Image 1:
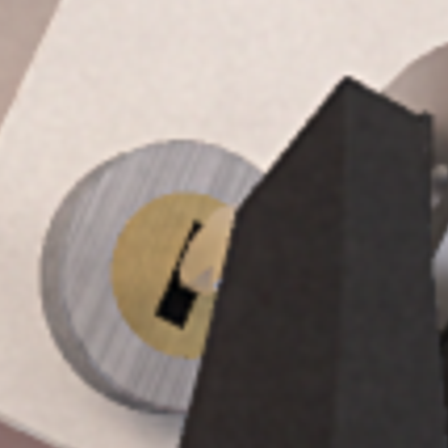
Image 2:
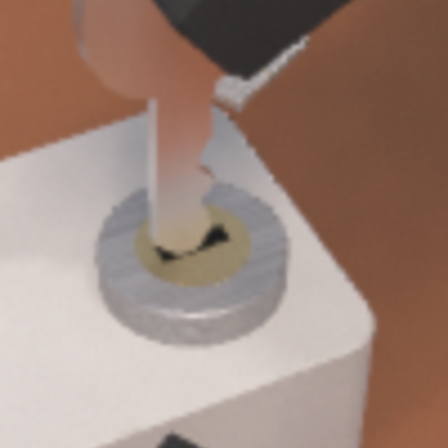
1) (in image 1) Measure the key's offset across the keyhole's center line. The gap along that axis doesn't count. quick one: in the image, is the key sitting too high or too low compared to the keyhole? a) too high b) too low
a

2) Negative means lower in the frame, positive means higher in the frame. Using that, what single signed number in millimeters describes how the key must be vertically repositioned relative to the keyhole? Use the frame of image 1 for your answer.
-0.9 mm

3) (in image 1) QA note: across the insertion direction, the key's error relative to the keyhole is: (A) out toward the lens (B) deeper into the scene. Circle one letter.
B

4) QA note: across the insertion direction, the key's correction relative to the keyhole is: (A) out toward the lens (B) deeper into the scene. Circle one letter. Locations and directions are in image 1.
A

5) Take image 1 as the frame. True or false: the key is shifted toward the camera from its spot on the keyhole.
False
